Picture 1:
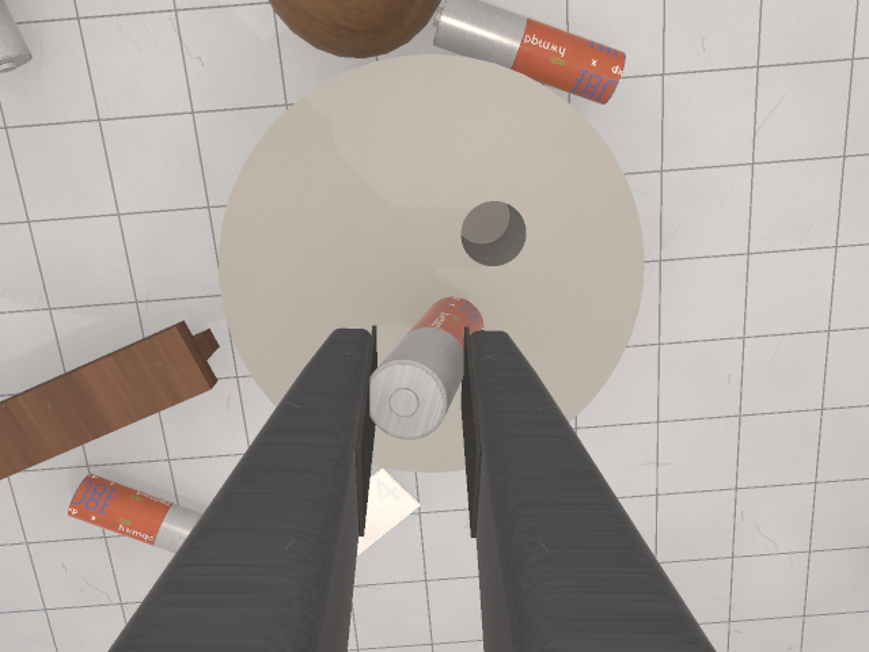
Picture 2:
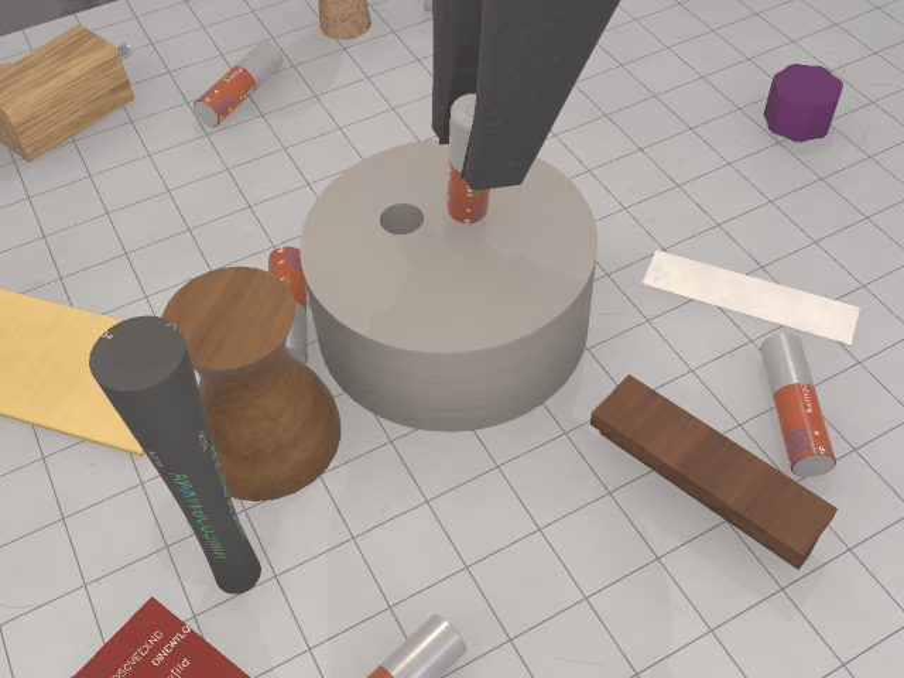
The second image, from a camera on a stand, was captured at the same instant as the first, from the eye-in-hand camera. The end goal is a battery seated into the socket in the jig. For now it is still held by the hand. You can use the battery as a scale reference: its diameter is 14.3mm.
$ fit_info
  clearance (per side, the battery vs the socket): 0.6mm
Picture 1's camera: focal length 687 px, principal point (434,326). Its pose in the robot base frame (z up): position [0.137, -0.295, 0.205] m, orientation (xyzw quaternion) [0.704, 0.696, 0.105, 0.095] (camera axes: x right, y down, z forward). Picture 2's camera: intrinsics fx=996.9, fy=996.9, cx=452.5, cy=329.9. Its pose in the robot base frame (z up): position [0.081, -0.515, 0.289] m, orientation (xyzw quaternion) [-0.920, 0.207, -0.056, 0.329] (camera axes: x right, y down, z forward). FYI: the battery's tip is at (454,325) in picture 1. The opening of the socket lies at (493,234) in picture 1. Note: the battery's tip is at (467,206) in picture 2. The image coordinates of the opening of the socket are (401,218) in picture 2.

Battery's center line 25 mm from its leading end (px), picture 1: (433,357)
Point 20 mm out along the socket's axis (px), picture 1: (503,248)
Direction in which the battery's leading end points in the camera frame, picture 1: [0.19, -0.25, 0.95]
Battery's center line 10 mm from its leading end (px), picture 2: (468,189)
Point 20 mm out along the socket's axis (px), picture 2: (397,175)
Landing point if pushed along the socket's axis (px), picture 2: (467,217)
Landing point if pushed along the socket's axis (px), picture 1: (453,320)

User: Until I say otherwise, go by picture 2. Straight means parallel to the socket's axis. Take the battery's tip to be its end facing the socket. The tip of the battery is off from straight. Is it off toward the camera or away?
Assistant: away

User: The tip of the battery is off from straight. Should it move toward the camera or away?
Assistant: toward

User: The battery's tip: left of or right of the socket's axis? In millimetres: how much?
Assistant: 22.9 mm right

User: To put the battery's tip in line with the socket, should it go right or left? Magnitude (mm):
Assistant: 22.9 mm left

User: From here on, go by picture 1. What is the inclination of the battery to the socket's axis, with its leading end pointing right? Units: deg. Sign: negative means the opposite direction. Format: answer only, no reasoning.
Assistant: 12

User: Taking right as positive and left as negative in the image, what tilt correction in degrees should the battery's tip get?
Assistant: -12°

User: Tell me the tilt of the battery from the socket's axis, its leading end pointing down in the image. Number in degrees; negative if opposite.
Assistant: 1
